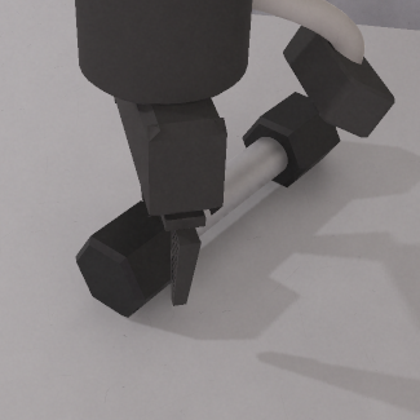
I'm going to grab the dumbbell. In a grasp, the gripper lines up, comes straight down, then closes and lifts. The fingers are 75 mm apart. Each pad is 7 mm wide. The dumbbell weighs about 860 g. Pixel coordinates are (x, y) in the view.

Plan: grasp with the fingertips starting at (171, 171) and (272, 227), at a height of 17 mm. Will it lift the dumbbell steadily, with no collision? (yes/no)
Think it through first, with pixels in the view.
Way in: clear.
The fingers overlap it by 16 mm from their tips.
Width at the pads: 23 mm
Once gripped, the pads press on it head-on.
Weight: about 860 g
Center of mass: (219, 193), 1 mm horizontally from the middle of where it's gripped
The pads can hold that.
Answer: yes
